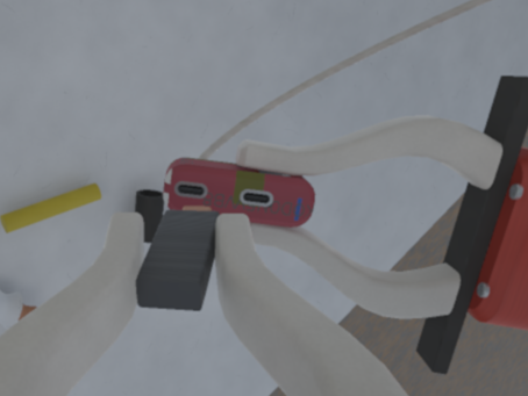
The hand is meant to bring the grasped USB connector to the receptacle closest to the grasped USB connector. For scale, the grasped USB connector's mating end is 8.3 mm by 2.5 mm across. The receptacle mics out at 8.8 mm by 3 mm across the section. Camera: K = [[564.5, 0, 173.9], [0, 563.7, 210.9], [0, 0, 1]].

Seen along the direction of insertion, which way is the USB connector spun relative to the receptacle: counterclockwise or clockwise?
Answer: It's spun counterclockwise.
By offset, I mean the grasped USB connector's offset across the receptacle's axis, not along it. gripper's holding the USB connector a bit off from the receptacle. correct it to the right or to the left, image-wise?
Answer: to the left
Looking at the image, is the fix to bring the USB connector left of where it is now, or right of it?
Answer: The fix is to bring it left.
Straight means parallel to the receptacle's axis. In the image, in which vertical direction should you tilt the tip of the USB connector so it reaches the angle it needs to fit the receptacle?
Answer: Down
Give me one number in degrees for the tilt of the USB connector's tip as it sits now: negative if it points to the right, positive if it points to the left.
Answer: -10°
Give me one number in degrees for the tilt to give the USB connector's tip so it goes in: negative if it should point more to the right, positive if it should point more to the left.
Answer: +10°
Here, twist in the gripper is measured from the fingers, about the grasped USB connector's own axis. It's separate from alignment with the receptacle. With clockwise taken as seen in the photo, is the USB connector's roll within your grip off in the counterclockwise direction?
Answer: Yes
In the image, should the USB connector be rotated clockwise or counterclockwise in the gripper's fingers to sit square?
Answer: clockwise
